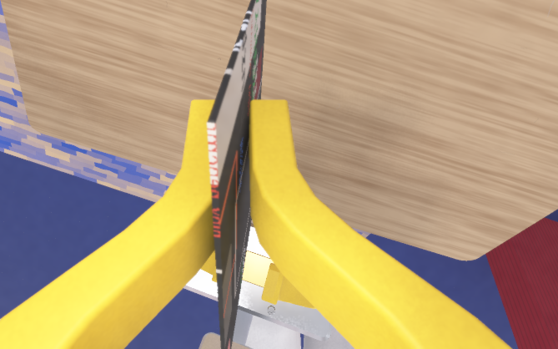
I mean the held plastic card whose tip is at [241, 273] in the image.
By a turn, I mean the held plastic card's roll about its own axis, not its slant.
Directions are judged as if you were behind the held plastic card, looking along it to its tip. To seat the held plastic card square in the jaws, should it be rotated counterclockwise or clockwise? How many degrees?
counterclockwise, 9.5 degrees

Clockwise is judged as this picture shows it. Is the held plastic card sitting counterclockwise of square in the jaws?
no

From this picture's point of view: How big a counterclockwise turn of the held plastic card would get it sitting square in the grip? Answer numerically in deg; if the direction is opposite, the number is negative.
9.5

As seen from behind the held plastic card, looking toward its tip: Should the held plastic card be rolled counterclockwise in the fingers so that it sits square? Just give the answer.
yes
